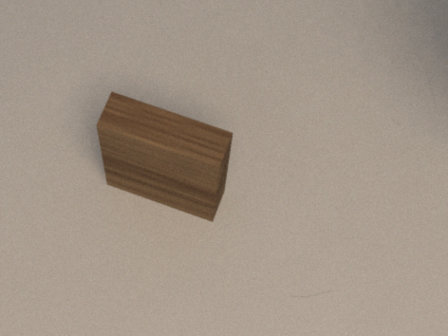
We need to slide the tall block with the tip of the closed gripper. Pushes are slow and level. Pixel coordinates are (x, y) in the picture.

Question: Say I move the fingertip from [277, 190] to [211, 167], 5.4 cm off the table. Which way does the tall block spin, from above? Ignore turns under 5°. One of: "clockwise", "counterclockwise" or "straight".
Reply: straight
